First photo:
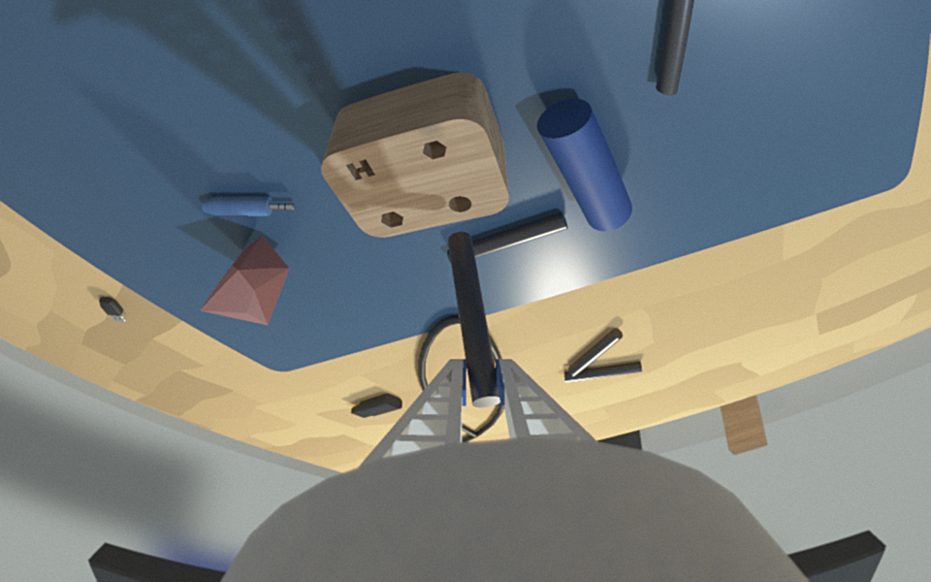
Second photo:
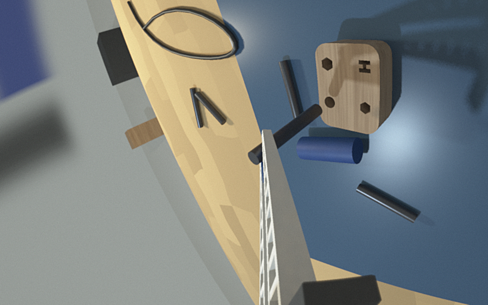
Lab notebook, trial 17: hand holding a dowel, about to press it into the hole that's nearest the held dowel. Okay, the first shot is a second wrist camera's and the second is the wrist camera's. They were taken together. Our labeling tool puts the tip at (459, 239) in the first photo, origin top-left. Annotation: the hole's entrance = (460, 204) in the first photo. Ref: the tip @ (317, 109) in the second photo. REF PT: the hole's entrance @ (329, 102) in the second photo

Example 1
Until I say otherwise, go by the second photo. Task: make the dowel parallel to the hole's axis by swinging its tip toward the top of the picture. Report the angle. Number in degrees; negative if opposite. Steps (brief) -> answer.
Tip at (317, 109)
50 mm back along its center line: (273, 142)
If it were straight, that would be at (274, 134)
The difference has a component of 6.8 px toward the bottom of the picture
At about 1.59 px/mm, that's 6.8 / 1.59 = 4.3 mm
Its rear end leans asin(4.3 / 50) = 5° that way, so its tip points toward the top of the picture
Answer: -5
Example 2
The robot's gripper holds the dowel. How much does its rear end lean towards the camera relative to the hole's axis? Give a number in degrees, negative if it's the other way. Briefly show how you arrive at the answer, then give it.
If it were straight, the dowel would be seen about 38° from end-on
It's seen about 44° from end-on
Its rear end leans 44 - 38 = 6° further from the camera, so its tip points nearer to the camera
Answer: -6
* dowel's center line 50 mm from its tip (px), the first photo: (478, 351)
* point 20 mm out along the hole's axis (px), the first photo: (459, 240)
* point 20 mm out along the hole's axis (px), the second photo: (316, 109)
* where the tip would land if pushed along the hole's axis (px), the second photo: (329, 102)
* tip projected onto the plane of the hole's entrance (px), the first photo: (460, 204)
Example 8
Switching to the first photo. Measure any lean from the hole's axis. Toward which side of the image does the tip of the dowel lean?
Left
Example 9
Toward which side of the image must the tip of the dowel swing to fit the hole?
Right
